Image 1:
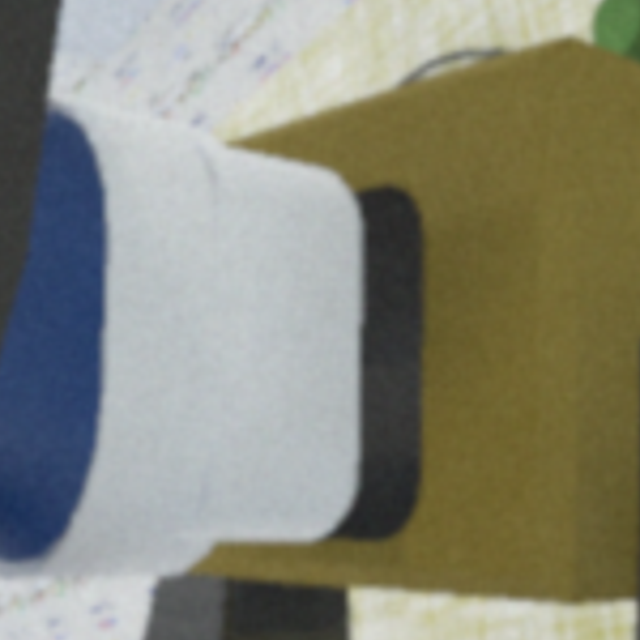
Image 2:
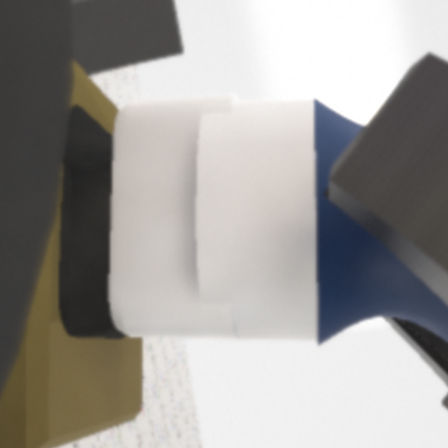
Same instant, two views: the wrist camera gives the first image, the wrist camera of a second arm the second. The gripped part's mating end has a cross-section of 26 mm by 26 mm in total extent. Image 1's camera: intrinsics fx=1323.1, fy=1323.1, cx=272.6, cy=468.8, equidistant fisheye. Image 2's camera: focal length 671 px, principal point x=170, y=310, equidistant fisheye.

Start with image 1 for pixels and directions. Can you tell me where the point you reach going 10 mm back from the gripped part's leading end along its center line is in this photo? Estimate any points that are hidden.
x=136, y=351

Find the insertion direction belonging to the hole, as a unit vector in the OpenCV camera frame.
[0.78, 0.03, 0.62]

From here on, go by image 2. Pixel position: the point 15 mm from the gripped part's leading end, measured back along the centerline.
x=267, y=227

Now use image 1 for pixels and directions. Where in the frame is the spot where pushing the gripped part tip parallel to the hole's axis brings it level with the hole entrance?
x=303, y=368

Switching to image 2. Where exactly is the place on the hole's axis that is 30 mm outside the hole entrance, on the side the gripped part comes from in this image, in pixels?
x=350, y=226

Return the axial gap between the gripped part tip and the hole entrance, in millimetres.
5.4

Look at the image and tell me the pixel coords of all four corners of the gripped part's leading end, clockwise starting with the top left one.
x=115, y=98, x=169, y=158, x=166, y=334, x=108, y=329

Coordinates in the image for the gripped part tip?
x=143, y=229

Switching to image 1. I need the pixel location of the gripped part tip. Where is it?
x=248, y=362

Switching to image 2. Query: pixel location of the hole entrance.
x=102, y=231

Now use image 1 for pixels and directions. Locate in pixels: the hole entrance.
x=303, y=368

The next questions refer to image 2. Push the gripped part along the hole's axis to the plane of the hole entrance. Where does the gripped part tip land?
x=102, y=231

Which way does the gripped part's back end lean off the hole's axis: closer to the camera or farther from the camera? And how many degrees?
0.0°

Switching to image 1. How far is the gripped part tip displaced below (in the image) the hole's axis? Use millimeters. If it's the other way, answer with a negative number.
0.0

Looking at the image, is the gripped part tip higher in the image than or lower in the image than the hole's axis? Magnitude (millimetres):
0.0 mm
